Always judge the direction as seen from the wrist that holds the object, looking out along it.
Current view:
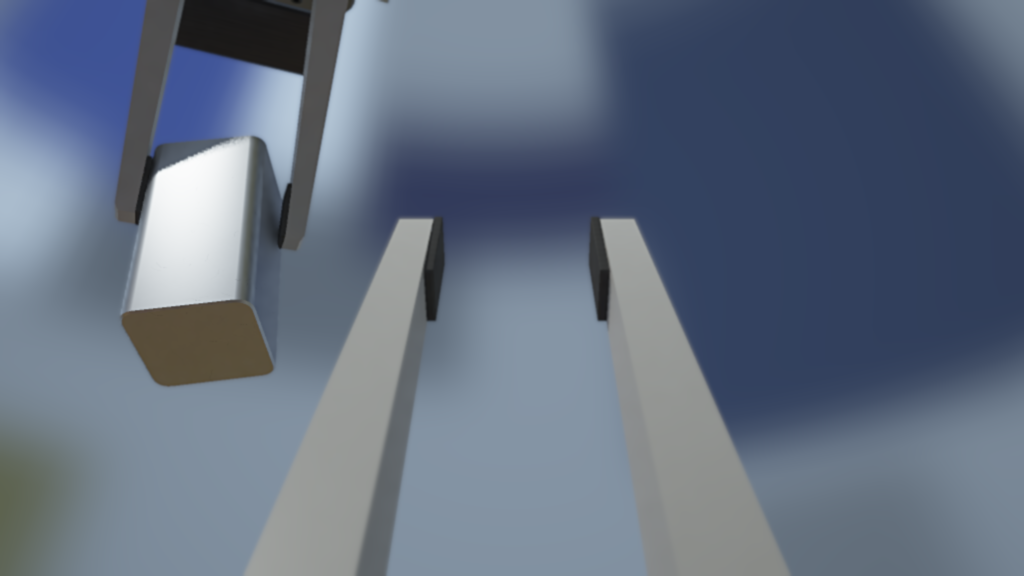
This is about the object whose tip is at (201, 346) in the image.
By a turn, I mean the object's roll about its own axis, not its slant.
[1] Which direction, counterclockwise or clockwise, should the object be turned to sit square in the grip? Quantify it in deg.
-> 21.2° counterclockwise
